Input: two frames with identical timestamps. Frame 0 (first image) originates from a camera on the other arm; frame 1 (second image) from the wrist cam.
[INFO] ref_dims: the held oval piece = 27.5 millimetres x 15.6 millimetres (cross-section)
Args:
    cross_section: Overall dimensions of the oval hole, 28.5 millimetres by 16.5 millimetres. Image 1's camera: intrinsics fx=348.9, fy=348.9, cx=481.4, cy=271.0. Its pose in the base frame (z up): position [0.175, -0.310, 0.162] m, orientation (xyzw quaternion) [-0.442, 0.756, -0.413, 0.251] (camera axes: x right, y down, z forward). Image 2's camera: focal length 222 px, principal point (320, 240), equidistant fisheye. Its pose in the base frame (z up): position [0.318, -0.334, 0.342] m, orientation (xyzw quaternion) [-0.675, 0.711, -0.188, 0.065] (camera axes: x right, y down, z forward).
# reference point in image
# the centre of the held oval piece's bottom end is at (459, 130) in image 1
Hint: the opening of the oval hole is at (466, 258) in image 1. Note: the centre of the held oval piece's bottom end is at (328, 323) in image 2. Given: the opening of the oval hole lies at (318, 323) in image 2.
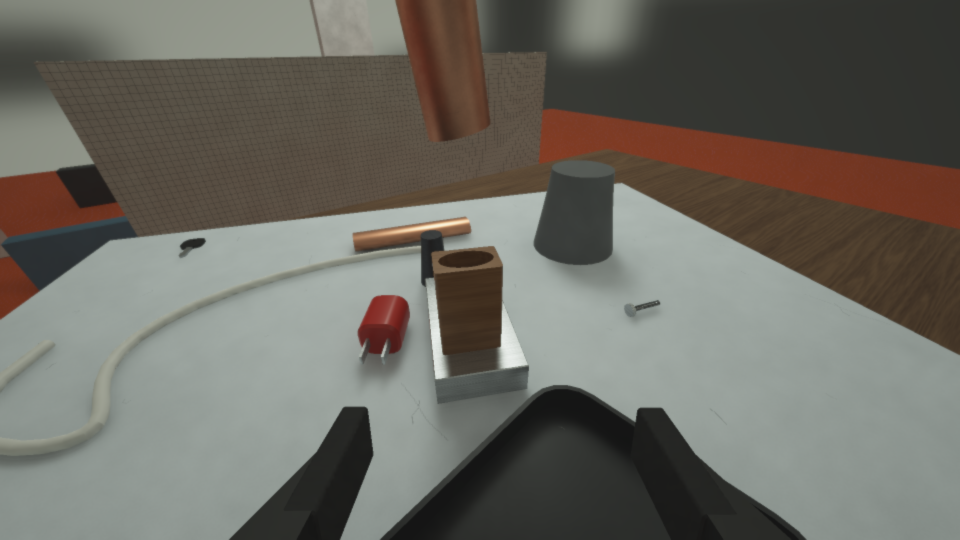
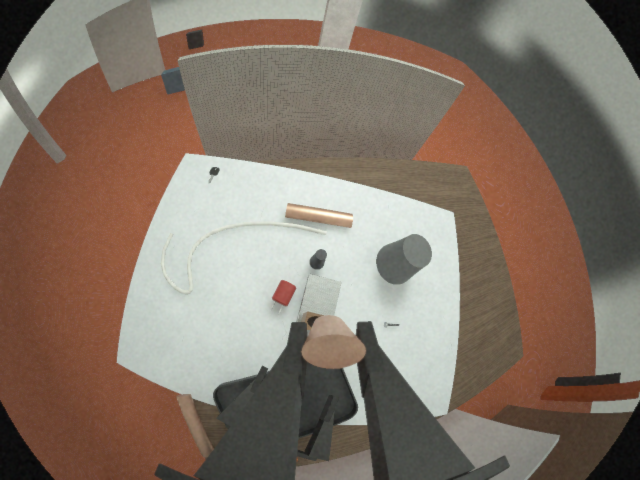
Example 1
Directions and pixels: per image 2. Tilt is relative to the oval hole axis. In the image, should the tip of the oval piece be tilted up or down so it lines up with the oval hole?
down
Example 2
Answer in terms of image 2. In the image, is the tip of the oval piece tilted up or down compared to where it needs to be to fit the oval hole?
up
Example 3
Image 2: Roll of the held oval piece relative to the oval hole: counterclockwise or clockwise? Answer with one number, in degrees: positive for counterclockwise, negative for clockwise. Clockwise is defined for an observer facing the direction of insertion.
14
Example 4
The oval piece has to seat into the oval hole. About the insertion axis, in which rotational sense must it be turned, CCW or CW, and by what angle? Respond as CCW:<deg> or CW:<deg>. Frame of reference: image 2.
CW:14
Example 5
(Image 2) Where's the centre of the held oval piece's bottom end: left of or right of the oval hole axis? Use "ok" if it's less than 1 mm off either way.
ok
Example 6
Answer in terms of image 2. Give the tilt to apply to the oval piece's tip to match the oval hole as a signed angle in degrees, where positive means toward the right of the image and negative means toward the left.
-10°
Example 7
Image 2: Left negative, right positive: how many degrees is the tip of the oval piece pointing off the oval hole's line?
10°
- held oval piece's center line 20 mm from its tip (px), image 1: (450, 77)
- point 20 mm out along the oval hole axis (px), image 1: (464, 222)
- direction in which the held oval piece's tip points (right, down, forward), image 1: [0.14, 0.74, 0.66]
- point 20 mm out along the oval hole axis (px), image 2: (321, 323)
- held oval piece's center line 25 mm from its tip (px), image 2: (329, 326)
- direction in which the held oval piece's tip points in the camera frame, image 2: [0.02, 0.26, 0.97]
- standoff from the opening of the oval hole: 61 mm
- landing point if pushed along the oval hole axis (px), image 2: (318, 323)
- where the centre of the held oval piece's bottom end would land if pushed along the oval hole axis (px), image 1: (465, 258)
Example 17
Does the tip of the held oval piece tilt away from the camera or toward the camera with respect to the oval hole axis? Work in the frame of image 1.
away
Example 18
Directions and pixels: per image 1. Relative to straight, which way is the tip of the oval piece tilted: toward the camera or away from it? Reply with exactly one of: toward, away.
away
